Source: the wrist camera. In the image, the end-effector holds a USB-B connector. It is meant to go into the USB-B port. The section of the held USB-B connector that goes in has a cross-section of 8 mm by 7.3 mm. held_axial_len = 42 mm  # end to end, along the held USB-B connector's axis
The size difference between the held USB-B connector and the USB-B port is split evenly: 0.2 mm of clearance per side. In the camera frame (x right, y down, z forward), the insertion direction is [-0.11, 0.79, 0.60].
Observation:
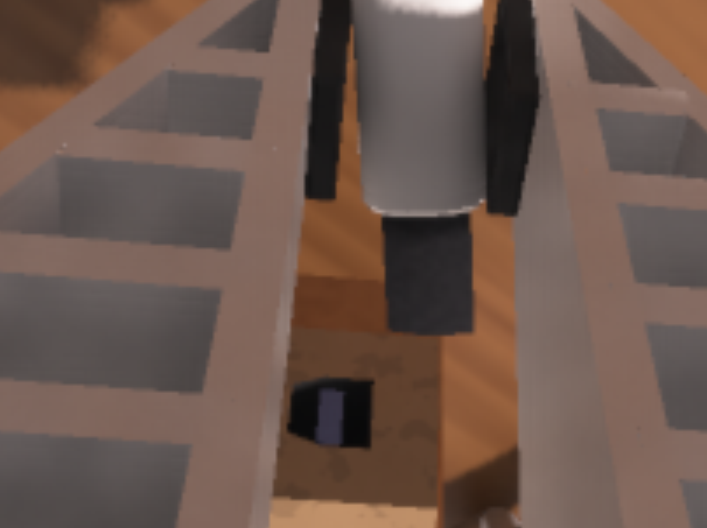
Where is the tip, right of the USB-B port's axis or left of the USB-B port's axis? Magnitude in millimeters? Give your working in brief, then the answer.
Tip at (430, 315), USB-B port at (330, 410)
Gap along the axis ≈ 14.2 mm
Pushed straight in, it lands at (414, 425)
Its miss has a component of 84.5 px right
Scale that way ≈ 10.88 px/mm
Offset = 84.5 / 10.88 = 7.8 mm
So: right, 7.8 mm
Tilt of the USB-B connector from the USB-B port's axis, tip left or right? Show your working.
Tip at (430, 315)
20 mm back along its center line: (421, 94)
If it were straight, that would be at (458, 132)
The difference has a component of 39.5 px left
At about 12.56 px/mm, that's 39.5 / 12.56 = 3.1 mm
Its tail end leans asin(3.1 / 20) = 9° that way, so its tip points right
So: right
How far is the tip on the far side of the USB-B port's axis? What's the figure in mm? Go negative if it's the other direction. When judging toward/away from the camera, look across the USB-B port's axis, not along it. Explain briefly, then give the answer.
Tip at (430, 315), USB-B port at (330, 410)
Gap along the axis ≈ 14.2 mm
Pushed straight in, it lands at (414, 425)
Its miss has a component of 5.3 px toward the camera
Scale that way ≈ 8.33 px/mm
Offset = 5.3 / 8.33 = 0.6 mm
So: -0.6
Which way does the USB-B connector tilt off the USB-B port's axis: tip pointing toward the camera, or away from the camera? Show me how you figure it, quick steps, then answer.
If it were straight, the USB-B connector would be seen about 46° from end-on
It's seen about 64° from end-on
Its tail end leans 64 - 46 = 18° away from the camera, so its tip points toward the camera
So: toward
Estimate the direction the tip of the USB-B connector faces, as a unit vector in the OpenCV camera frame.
[0.03, 0.95, 0.32]
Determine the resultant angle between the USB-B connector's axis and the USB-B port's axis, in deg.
20°
